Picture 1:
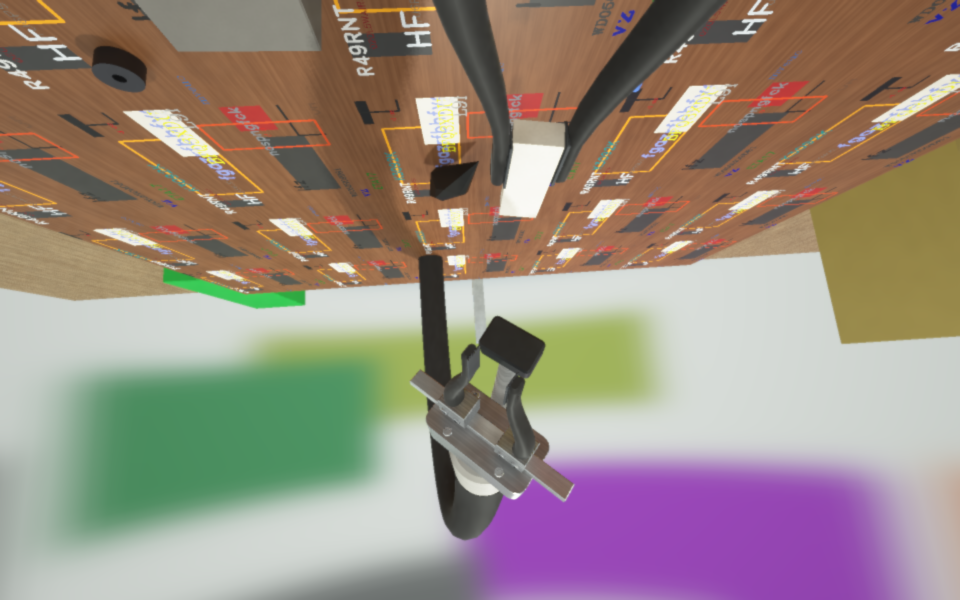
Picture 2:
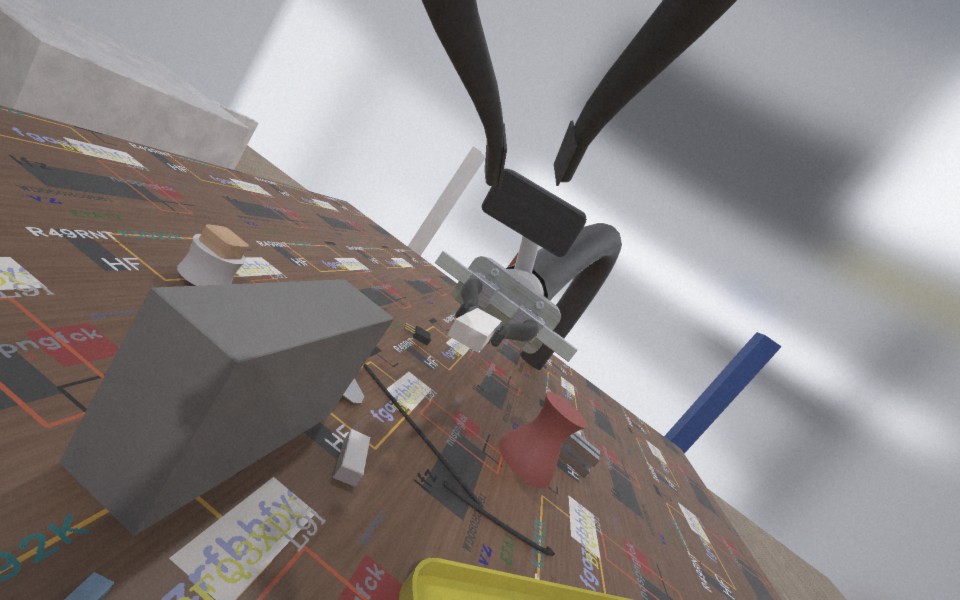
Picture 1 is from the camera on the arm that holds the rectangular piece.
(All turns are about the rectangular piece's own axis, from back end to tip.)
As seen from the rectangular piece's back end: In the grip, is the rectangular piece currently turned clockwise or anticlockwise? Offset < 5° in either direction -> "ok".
Clockwise
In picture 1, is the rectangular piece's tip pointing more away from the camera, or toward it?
Away
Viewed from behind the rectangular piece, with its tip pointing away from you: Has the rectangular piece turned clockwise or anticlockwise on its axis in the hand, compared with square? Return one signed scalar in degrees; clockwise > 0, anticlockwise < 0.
8
